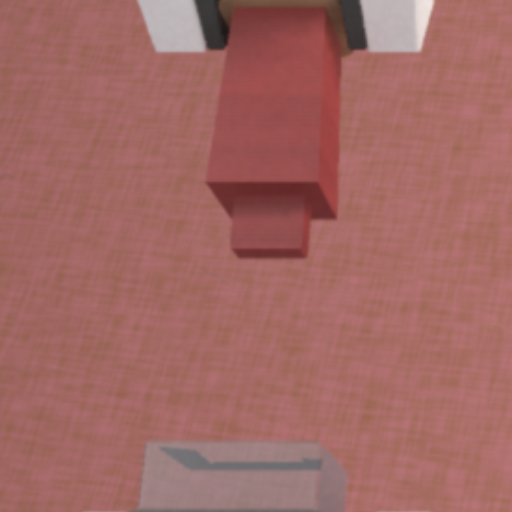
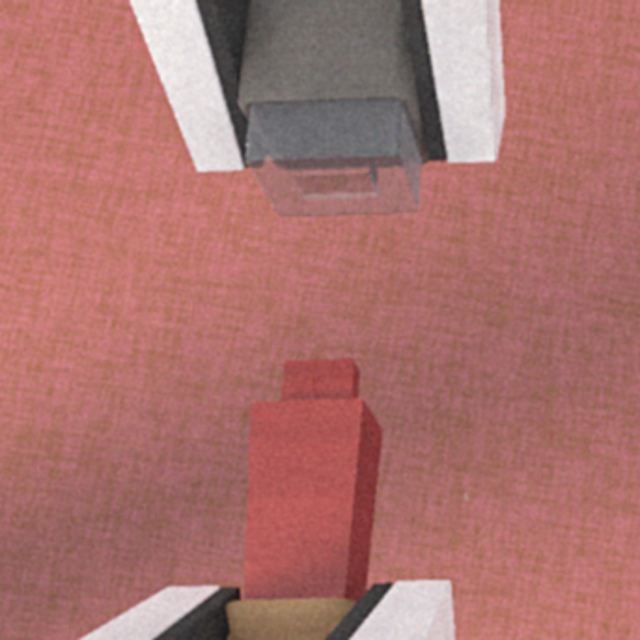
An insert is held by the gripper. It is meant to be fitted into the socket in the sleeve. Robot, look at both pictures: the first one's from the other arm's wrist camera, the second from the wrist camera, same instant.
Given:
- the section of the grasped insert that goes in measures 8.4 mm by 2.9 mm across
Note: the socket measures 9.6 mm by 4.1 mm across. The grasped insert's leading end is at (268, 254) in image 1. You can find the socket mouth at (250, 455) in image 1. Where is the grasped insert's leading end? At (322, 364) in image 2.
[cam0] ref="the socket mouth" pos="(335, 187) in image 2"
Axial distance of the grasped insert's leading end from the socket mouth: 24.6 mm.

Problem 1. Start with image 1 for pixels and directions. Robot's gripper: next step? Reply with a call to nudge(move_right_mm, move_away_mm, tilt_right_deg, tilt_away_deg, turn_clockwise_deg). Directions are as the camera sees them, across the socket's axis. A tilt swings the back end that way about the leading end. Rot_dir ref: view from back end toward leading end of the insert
nudge(0.0, 0.0, 0, 0, 0)
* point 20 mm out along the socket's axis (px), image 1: (265, 290)
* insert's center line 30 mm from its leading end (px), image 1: (288, 32)
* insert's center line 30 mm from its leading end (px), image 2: (305, 606)
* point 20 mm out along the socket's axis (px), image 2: (325, 329)
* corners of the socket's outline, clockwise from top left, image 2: (292, 179), (368, 177), (376, 195), (302, 197)
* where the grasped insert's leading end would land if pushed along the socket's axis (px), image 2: (335, 187)
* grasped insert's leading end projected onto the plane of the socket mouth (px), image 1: (250, 455)
